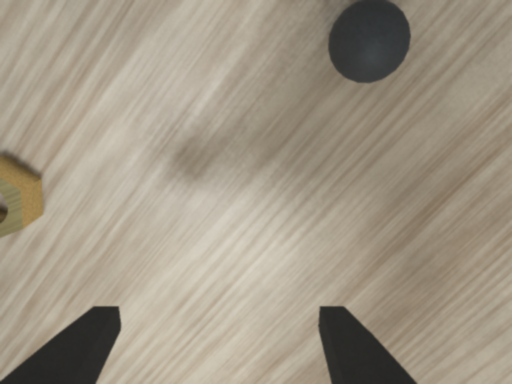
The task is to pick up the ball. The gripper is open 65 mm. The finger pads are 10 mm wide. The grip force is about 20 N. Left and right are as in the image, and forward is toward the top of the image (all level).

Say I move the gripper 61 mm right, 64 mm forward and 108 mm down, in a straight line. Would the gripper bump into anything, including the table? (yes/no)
yes

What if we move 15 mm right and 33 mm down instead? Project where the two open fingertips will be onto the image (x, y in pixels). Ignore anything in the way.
(184, 263) and (340, 263)

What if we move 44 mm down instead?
(154, 251) and (301, 251)

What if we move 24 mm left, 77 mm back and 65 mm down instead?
(132, 355) and (248, 355)

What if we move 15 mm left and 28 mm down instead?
(106, 270) and (268, 270)
